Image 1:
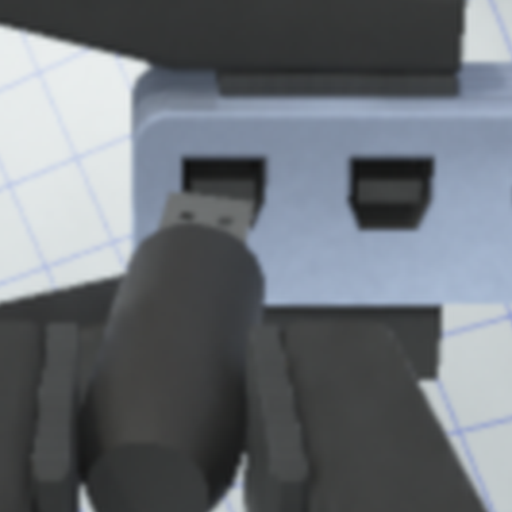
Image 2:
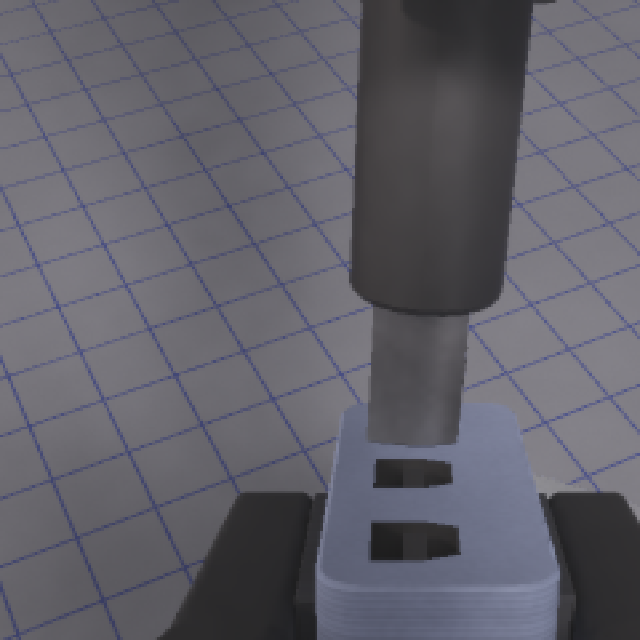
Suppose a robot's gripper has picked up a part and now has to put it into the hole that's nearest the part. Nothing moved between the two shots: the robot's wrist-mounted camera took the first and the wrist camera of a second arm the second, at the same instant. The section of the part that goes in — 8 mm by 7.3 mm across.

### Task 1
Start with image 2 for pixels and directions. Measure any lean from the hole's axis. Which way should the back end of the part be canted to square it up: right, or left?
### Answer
It should be canted left.
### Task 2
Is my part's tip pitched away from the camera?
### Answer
Yes.
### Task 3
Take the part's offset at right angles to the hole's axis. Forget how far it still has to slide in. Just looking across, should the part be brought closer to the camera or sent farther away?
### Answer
farther away
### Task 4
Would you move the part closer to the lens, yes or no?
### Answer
No
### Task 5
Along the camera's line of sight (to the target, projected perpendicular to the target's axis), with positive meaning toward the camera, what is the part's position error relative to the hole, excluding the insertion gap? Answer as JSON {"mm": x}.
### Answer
{"mm": 2.2}
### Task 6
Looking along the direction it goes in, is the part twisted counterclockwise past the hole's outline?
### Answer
No.
